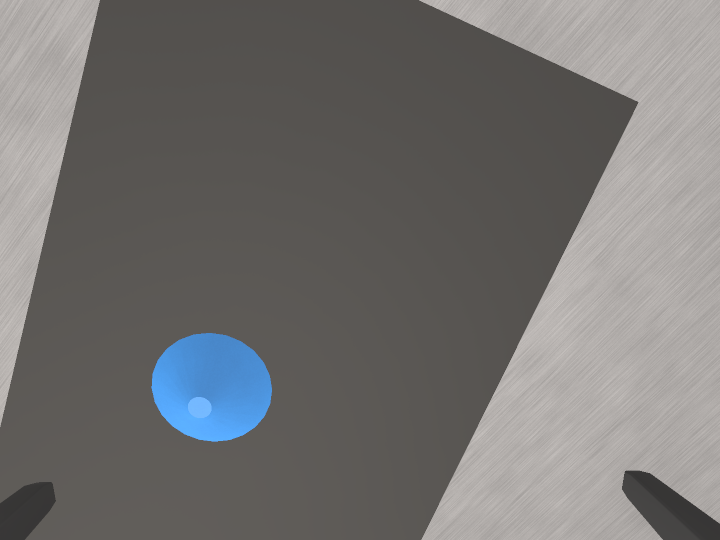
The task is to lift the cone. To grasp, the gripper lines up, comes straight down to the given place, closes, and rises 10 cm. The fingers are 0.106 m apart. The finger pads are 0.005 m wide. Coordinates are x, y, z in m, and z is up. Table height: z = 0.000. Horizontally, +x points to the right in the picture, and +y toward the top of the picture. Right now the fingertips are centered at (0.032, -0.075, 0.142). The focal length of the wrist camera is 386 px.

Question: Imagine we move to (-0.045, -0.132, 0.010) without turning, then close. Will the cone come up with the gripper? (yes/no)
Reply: no

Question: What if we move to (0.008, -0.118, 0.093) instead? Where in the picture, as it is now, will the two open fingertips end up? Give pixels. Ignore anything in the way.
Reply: (113, 490) and (434, 483)

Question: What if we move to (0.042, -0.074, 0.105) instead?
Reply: (190, 385) and (567, 381)

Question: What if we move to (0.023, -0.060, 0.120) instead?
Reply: (74, 361) and (529, 357)
